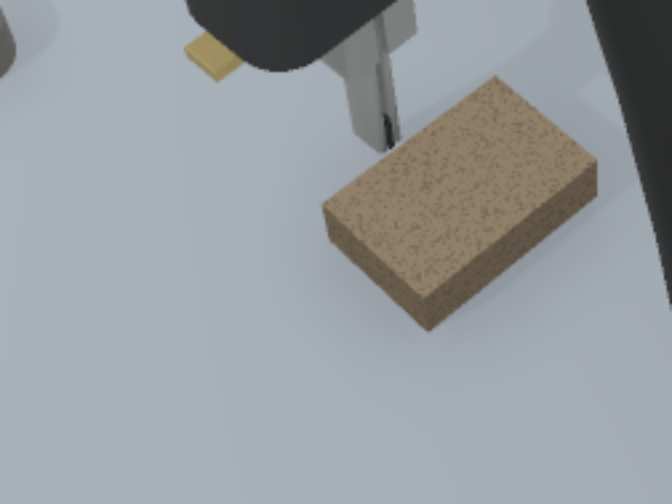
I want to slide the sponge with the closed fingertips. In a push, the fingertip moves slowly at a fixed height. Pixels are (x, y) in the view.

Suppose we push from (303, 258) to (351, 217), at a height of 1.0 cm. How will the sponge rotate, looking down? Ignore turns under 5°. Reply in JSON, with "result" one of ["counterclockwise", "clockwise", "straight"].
{"result": "clockwise"}
